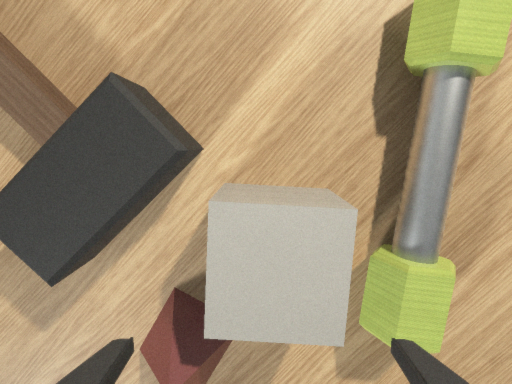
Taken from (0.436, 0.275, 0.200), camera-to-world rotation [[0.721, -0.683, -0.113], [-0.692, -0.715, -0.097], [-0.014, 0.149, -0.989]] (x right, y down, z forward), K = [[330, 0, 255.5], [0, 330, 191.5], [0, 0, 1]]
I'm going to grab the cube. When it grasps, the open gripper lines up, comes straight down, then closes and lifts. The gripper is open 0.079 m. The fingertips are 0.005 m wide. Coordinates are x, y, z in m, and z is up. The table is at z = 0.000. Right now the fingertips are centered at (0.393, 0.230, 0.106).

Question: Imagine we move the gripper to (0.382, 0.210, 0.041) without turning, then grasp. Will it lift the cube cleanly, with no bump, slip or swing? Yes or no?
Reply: Yes

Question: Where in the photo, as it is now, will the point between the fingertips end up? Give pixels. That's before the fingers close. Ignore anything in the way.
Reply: (273, 307)

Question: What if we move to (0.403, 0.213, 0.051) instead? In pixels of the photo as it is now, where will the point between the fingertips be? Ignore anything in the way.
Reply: (302, 285)
